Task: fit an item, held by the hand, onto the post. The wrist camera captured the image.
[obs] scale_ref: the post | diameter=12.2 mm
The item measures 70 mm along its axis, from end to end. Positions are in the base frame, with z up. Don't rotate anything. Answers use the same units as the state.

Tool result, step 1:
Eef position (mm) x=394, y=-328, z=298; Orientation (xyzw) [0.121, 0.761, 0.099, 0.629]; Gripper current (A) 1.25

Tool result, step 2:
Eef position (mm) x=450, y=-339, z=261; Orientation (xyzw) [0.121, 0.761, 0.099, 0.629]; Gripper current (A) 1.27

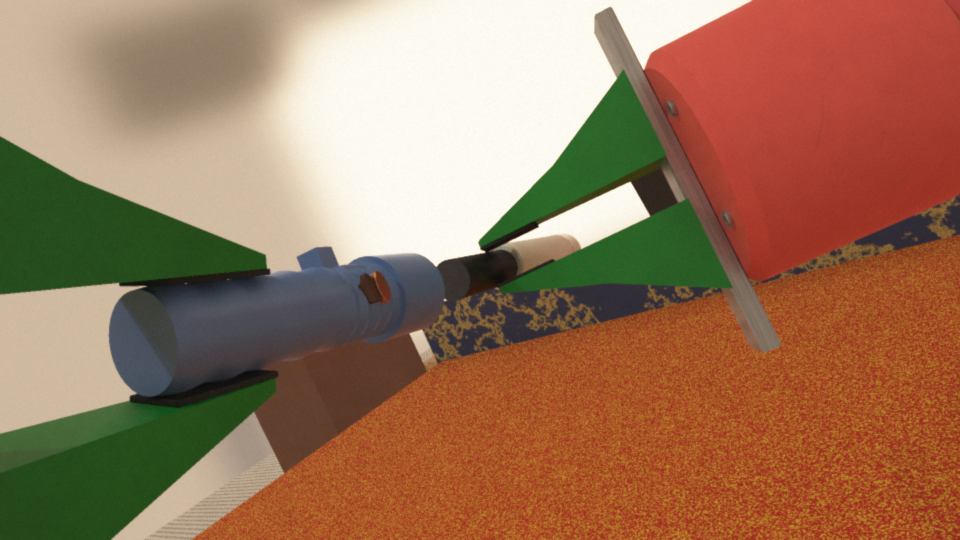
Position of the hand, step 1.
x=394, y=-328, z=298
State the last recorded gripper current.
1.27 A
